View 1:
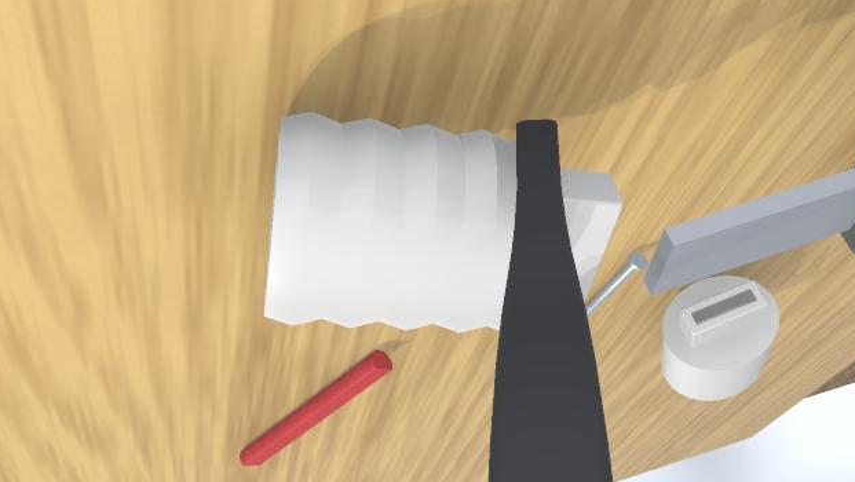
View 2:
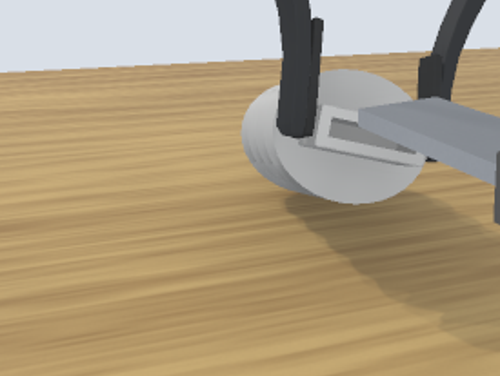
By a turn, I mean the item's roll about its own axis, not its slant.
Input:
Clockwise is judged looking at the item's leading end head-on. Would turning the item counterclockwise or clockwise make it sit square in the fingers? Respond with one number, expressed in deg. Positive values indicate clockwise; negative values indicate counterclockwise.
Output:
-2

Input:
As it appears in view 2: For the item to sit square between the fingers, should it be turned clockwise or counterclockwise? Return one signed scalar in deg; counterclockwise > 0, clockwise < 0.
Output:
2
